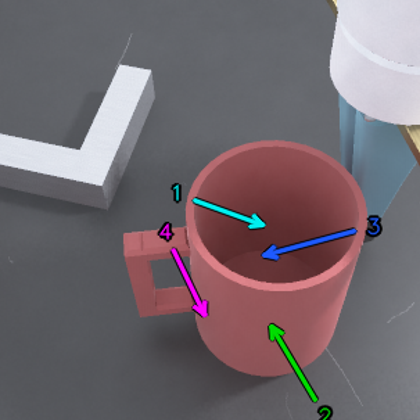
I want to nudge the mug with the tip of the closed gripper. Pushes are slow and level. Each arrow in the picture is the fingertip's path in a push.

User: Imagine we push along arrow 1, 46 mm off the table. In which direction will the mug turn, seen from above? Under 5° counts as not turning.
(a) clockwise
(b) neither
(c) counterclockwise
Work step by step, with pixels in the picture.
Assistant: The push goes from [195, 200] to [262, 225].
In the picture, it goes mostly right.
The center of mass is at [256, 273]. Projected to the push's height, it's at [257, 268].
The push's line passes above the center of mass.
Pushing right, above the center of mass, turns it clockwise.
Answer: a
